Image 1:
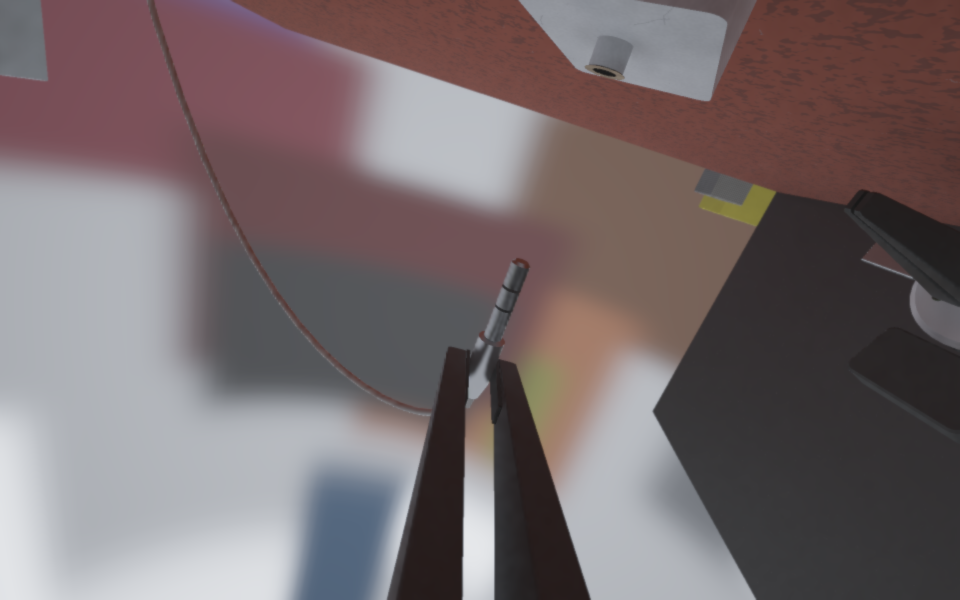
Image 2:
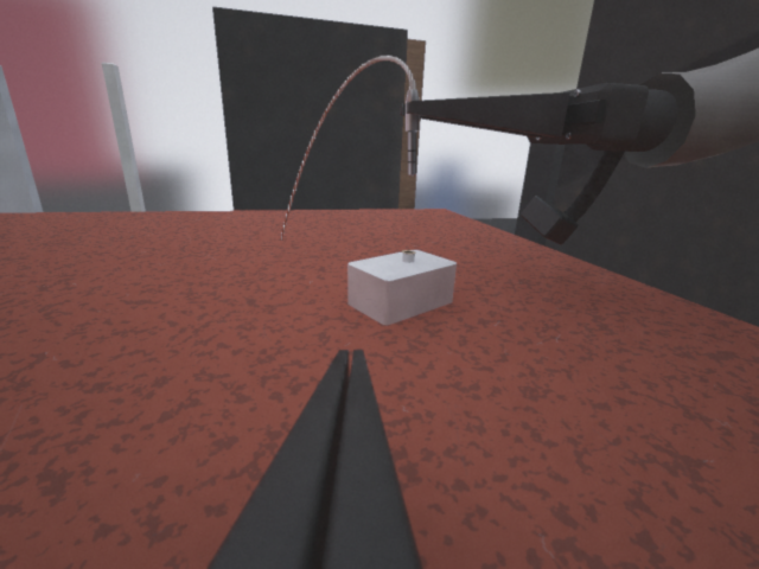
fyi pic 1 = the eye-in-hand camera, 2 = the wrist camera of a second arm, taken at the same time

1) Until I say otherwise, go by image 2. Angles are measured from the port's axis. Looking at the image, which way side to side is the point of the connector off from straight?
Right
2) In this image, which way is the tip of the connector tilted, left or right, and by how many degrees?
Right, 4 degrees
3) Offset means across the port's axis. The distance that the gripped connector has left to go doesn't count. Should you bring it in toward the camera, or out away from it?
In toward the camera
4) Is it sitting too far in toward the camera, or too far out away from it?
Too far out away from it
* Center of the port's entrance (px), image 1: (604, 72)
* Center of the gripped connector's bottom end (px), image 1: (522, 261)
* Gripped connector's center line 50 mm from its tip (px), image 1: (474, 382)
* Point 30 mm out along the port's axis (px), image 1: (563, 183)
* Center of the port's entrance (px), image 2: (408, 252)
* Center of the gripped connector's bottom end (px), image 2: (412, 175)
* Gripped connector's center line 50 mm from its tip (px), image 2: (412, 98)
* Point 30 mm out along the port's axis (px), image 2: (411, 212)
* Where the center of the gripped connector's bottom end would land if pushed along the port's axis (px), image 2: (407, 250)
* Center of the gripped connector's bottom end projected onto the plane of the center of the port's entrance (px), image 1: (590, 67)
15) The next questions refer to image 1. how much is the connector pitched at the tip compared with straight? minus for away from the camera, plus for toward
+3°
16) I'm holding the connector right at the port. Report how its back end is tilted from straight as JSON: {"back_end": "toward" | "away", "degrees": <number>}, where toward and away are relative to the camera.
{"back_end": "away", "degrees": 3}
